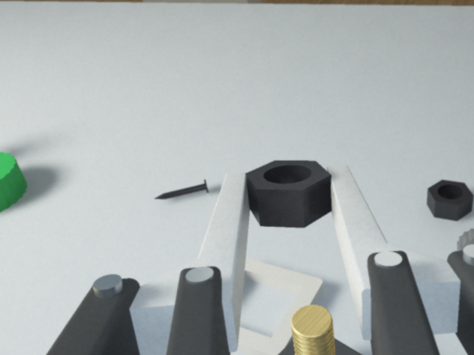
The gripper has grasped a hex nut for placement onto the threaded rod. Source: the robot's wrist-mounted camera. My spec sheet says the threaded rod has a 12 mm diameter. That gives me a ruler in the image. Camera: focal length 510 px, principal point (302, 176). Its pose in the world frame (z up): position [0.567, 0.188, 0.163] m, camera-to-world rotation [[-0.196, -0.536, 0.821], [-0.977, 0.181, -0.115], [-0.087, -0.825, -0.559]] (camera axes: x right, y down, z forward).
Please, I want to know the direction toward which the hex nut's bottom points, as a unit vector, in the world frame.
[-0.19, 0.06, -0.98]
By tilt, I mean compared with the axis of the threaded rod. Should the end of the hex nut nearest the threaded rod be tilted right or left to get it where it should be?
right
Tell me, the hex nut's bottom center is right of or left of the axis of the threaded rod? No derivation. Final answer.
left
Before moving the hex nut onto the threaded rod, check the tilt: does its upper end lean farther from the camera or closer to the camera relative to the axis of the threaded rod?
farther
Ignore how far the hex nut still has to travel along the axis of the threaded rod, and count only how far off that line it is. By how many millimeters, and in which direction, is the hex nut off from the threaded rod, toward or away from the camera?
10 mm away from the camera
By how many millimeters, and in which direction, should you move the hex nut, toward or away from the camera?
10 mm toward the camera
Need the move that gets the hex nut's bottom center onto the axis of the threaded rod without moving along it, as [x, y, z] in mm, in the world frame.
[-9.9, -1.0, 0.0]
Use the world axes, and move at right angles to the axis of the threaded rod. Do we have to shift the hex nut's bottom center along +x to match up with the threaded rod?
no
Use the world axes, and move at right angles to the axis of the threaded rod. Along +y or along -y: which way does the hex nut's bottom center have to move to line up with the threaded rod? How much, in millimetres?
-y, 1 mm
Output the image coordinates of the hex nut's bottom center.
(290, 210)
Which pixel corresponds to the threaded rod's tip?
(311, 319)
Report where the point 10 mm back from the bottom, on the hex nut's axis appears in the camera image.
(287, 174)
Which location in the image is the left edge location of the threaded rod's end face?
(291, 322)
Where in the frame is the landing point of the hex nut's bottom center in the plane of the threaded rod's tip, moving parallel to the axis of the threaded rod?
(301, 294)
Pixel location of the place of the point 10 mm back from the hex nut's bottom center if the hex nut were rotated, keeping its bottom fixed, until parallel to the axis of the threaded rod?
(286, 178)
